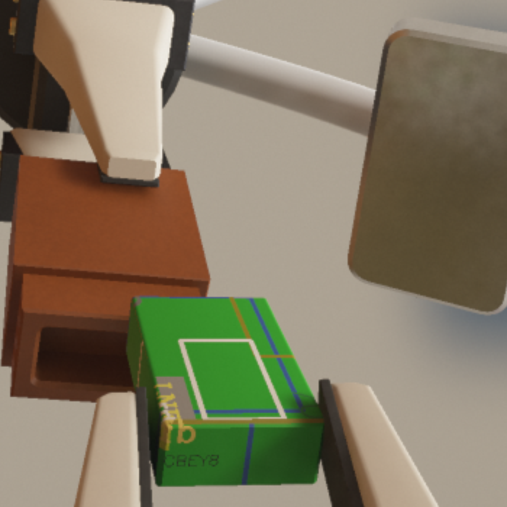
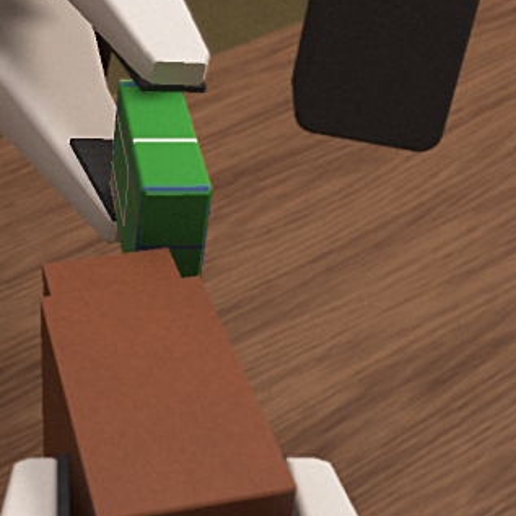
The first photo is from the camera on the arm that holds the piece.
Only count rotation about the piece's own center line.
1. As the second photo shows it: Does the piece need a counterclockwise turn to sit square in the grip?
no
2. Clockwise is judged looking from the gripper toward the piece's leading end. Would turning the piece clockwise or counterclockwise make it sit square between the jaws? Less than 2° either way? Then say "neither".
counterclockwise
